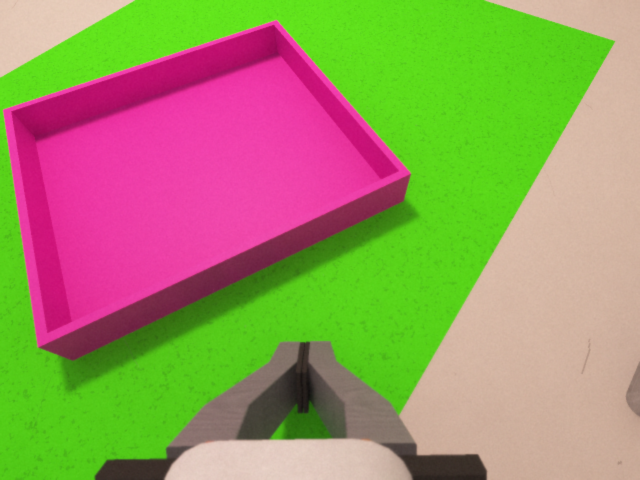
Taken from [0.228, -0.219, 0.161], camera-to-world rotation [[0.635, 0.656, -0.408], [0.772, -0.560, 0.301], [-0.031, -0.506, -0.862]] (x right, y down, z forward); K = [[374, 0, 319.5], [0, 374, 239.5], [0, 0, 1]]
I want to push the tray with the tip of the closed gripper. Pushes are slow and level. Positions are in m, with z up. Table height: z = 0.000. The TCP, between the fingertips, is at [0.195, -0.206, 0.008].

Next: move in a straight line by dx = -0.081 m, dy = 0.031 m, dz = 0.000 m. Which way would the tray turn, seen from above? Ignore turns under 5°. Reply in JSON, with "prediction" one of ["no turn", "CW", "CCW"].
{"prediction": "CCW"}
